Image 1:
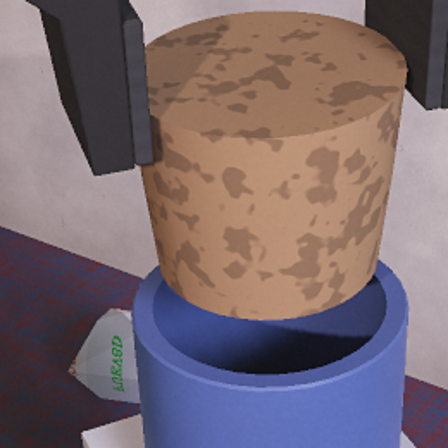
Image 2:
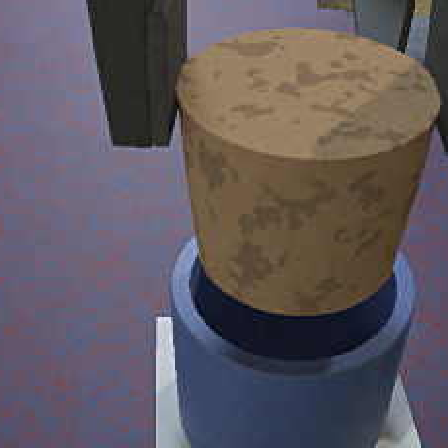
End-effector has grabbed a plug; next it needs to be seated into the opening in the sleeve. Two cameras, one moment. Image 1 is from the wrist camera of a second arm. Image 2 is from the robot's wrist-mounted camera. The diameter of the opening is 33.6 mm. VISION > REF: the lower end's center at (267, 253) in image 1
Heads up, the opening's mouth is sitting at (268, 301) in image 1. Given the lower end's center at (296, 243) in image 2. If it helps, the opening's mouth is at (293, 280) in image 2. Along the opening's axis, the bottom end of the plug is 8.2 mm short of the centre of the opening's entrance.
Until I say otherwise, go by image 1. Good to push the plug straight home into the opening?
Yes. It's lined up and straight, so guide it straight in.

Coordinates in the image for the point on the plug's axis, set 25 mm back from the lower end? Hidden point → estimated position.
(265, 91)

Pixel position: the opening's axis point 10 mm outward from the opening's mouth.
(267, 243)

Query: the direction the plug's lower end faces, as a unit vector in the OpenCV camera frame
[0.07, 0.78, 0.62]

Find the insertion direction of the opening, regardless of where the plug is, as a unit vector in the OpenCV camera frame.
[0.07, 0.79, 0.60]

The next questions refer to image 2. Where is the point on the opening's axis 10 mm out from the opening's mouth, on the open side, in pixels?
(297, 234)

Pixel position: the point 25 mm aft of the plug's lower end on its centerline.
(307, 104)

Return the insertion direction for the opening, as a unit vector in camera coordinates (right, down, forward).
[-0.02, 0.89, 0.45]

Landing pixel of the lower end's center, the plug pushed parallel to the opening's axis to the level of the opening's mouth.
(293, 280)

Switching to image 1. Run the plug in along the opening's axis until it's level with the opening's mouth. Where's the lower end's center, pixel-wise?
(268, 301)

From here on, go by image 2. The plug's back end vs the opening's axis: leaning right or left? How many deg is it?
0°
